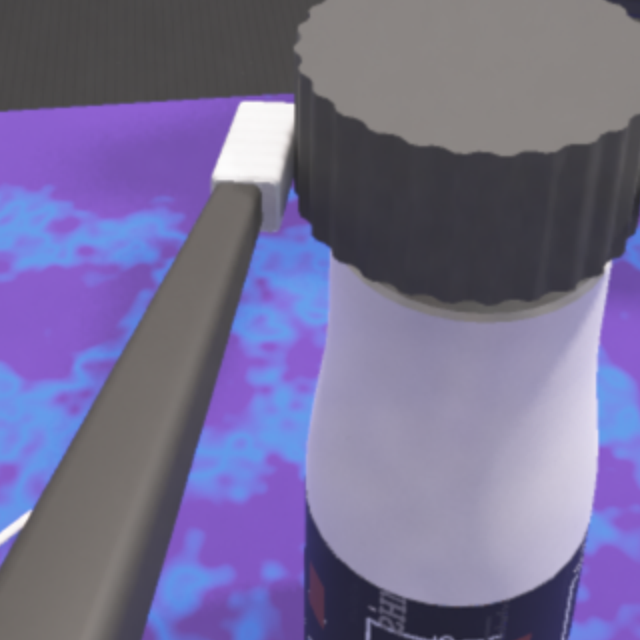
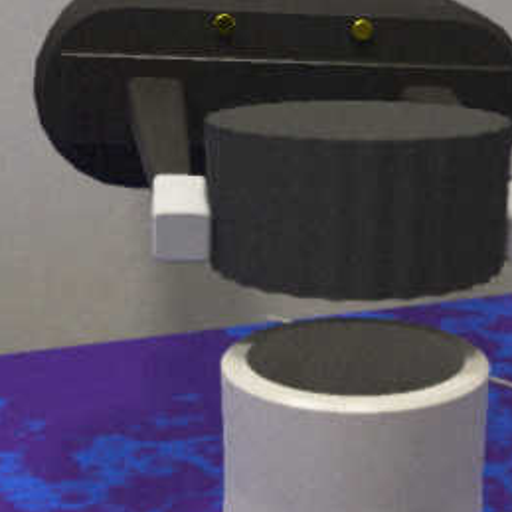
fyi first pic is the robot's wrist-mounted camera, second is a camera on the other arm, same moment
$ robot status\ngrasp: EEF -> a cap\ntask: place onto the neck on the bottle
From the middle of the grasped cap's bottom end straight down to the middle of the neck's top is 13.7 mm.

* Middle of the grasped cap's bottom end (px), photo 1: [466, 186]
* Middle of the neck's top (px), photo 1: [472, 219]
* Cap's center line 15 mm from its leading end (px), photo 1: [474, 99]
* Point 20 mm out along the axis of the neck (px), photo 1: [482, 112]
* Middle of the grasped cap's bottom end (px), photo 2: [356, 259]
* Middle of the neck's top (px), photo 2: [355, 355]
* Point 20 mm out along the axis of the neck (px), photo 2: [357, 237]
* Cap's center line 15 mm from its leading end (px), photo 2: [357, 170]
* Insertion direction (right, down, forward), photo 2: [-0.01, 0.93, 0.37]
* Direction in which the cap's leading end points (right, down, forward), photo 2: [-0.01, 0.93, 0.37]
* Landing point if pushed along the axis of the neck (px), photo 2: [354, 336]
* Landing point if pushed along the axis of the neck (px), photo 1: [460, 260]
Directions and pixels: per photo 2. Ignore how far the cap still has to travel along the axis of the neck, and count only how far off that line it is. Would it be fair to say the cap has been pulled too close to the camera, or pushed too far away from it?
pushed
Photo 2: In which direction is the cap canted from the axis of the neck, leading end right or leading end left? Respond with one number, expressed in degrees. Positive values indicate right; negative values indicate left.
0
